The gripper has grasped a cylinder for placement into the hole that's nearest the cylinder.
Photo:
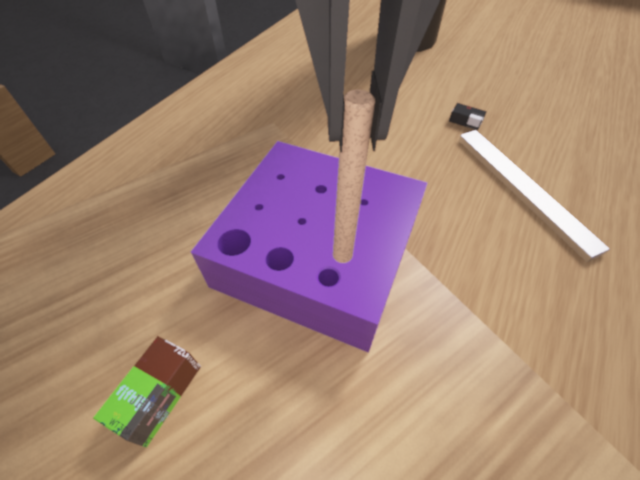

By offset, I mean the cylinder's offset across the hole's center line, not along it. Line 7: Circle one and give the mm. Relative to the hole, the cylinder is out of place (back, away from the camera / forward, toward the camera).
Forward, toward the camera, 4.7 mm

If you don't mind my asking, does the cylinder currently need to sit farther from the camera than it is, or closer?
farther

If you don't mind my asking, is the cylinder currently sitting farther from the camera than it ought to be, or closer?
closer

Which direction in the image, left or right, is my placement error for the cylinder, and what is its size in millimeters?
Right, 6.6 mm
